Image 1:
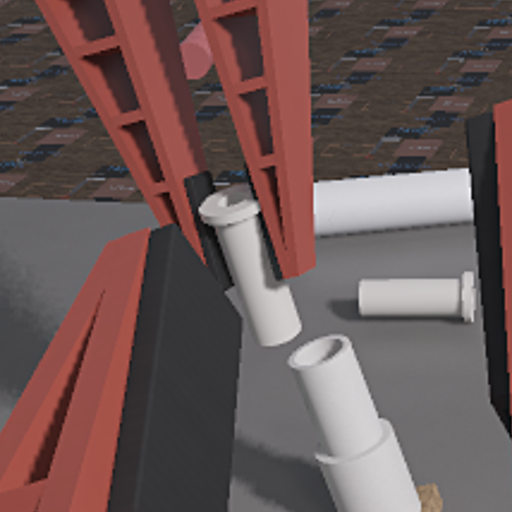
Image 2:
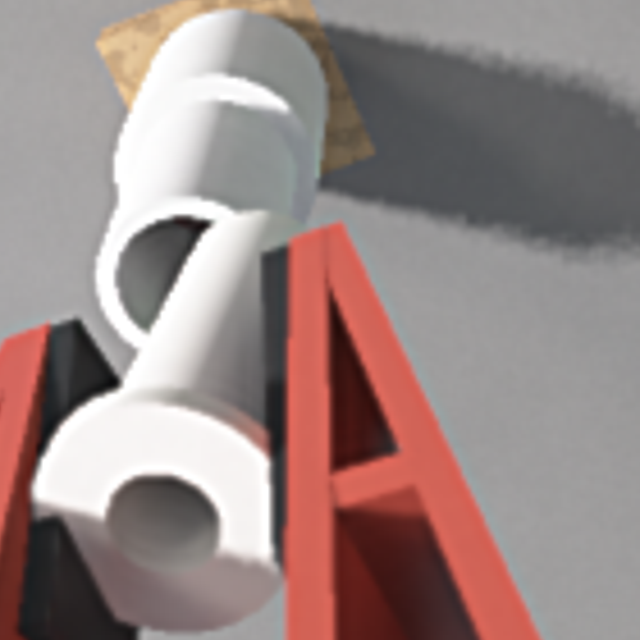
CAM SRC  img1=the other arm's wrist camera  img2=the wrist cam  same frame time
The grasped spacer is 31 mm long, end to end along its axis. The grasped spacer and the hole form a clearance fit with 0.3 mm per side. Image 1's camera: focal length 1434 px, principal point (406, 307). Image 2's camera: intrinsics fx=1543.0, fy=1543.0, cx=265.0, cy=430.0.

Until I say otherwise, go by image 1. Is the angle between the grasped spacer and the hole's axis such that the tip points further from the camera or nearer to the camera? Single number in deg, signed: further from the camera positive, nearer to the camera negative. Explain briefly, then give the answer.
Tip at (277, 333)
30 mm back along its center line: (234, 204)
If it were straight, that would be at (225, 203)
The difference has a component of 3.5 px nearer to the camera
At about 1.43 px/mm, that's 3.5 / 1.43 = 2.4 mm
Its rear end leans asin(2.4 / 30) = 5° that way, so its tip points further from the camera
=> +5
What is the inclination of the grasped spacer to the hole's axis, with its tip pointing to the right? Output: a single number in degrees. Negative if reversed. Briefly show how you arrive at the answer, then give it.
Tip at (277, 333)
30 mm back along its center line: (234, 204)
If it were straight, that would be at (225, 203)
The difference has a component of 7.9 px to the right
At about 5.02 px/mm, that's 7.9 / 5.02 = 1.6 mm
Its rear end leans asin(1.6 / 30) = 3° that way, so its tip points to the left
=> -3
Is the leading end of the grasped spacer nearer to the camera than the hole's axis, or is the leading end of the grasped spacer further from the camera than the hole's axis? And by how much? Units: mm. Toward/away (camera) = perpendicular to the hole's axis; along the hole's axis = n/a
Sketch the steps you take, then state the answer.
Image 1: tip at (277, 333), hole at (318, 351)
Image 2: tip at (264, 281), hole at (187, 283)
Let g be the gap along the axis, d the offset away from image 1's camera, and s the offset to the right in image 1
s ≈ -6.7 mm
In image 1 it looks 6.8 mm out along the axis: 0.92 g + 0.39 d = 6.8
In image 2 it looks 5.1 mm across the axis (right is positive): 0.89 d - 0.45 s = 5.1
Solving: g = 6.4 mm, d = 2.3 mm
=> further, 2.3 mm
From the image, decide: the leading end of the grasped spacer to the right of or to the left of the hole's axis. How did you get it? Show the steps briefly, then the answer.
Tip at (277, 333), hole at (318, 351)
Gap along the axis ≈ 6.4 mm
Pushed straight in, it lands at (287, 359)
Its miss has a component of 31.9 px to the left
Scale that way ≈ 4.78 px/mm
Offset = 31.9 / 4.78 = 6.7 mm
=> left
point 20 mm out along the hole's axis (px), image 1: (286, 267)
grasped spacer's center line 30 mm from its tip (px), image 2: (168, 512)
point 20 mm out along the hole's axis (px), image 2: (150, 418)
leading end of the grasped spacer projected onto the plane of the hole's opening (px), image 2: (270, 244)
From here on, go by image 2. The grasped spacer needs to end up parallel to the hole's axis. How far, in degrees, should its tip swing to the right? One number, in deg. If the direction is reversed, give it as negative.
-6
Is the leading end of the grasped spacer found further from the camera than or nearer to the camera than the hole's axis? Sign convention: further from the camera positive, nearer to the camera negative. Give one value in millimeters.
-4.6
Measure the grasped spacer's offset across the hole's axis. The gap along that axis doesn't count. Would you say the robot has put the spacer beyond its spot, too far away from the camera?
No
